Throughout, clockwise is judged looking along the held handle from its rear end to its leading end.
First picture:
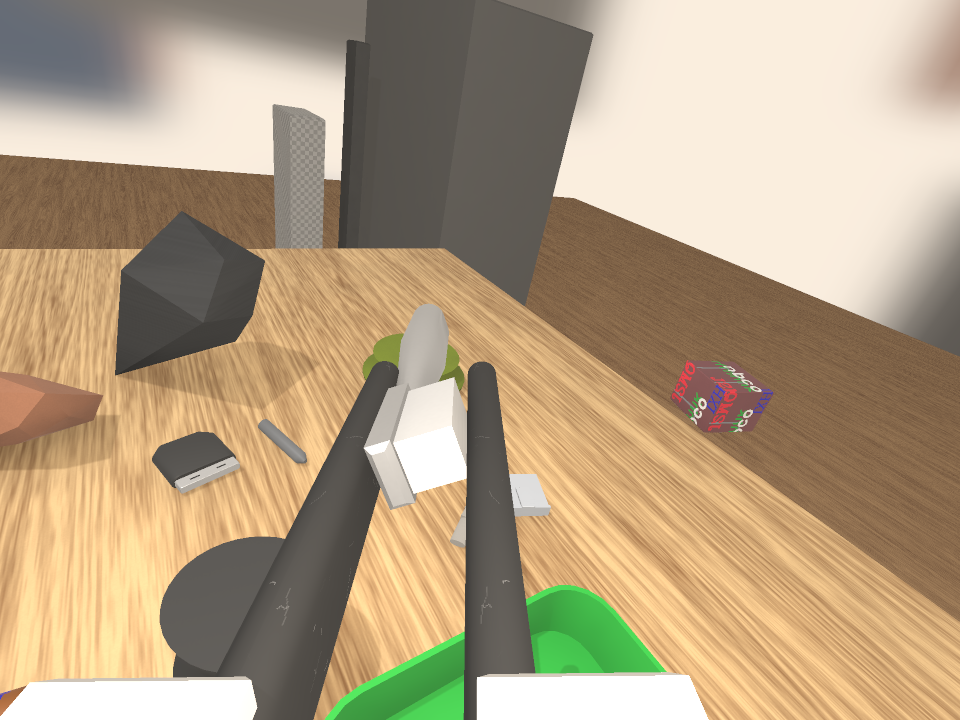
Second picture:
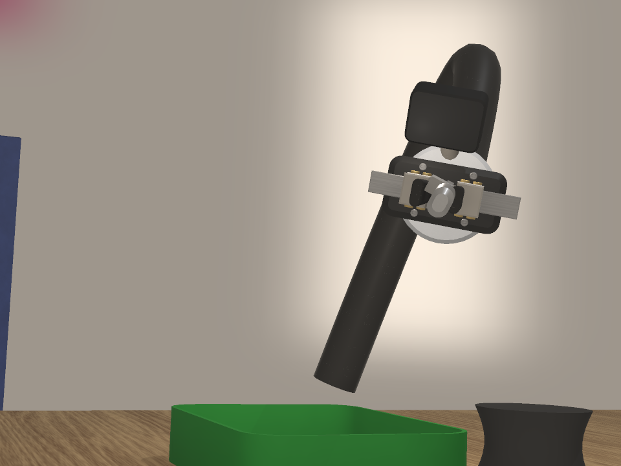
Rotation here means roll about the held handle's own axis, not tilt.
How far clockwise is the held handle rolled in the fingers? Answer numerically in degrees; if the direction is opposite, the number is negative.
-18
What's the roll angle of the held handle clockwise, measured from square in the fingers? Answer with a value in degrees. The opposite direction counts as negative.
-18
